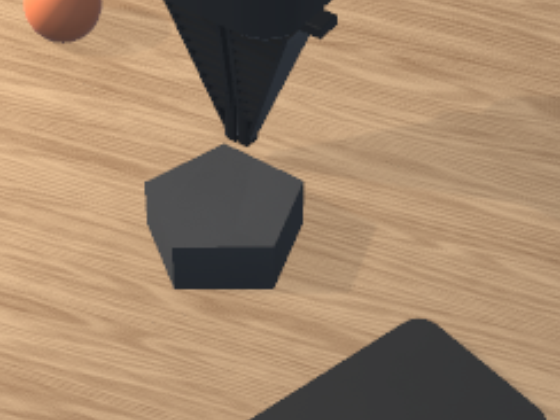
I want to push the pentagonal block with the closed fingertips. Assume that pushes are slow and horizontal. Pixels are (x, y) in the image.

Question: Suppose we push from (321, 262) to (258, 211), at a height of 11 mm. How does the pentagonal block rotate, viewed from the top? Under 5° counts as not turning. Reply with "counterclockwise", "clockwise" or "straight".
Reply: counterclockwise
